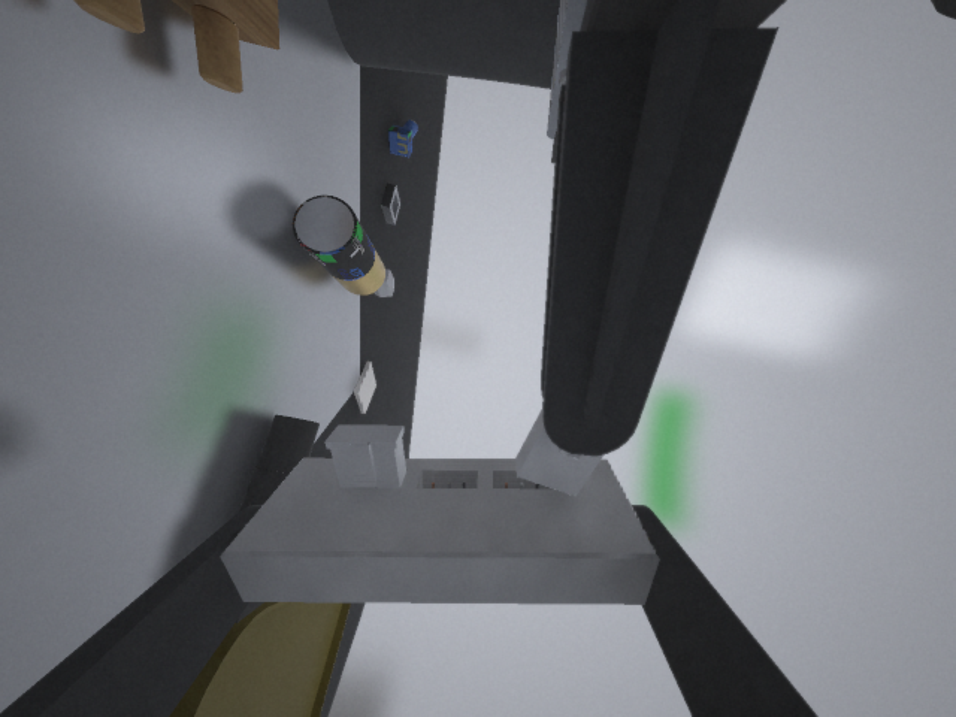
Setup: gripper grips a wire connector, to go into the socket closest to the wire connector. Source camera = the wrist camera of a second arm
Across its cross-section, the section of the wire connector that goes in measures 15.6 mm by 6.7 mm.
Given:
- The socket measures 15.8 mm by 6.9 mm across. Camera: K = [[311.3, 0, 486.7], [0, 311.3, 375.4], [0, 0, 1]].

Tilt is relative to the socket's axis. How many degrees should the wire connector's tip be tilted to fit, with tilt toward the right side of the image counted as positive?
21.1°
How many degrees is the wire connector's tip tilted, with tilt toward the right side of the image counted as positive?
-21.1°
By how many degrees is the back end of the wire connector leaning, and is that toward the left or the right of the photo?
21.1°, toward the right.
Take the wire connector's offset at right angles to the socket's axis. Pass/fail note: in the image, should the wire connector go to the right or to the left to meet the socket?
To the left
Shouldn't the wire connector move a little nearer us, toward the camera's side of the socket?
No
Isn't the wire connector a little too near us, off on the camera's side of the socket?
Yes
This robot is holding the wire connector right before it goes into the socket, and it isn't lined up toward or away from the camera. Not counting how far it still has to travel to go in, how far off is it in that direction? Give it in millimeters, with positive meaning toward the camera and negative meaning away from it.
+3 mm
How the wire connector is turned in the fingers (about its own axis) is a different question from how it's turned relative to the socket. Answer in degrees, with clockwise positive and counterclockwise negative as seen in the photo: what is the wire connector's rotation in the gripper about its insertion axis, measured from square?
-4.5°
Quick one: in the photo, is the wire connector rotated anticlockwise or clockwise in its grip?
It's rotated anticlockwise in its grip.
